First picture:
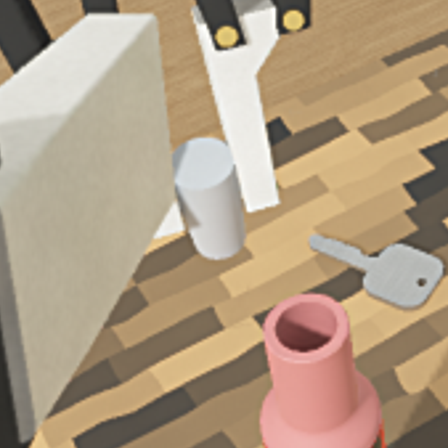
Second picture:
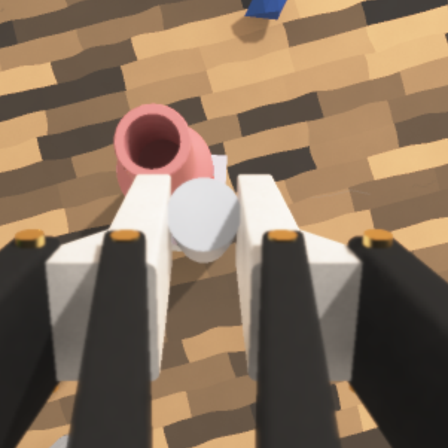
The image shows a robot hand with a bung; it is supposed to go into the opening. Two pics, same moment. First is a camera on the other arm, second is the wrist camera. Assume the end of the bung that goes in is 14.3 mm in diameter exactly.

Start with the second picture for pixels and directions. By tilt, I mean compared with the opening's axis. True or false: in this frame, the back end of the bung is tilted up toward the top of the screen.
True
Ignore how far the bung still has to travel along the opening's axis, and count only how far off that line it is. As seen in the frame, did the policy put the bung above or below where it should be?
Below
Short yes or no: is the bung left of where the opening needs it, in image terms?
No
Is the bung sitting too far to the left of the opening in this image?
No
